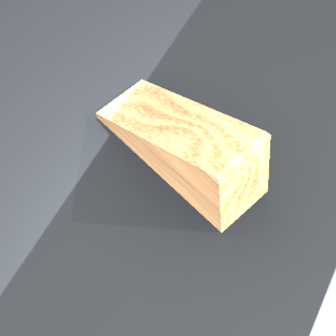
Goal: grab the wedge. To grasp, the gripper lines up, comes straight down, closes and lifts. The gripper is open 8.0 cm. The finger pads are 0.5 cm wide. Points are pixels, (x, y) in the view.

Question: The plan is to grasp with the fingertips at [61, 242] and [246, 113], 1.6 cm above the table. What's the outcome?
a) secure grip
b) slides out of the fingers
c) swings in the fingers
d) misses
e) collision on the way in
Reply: a
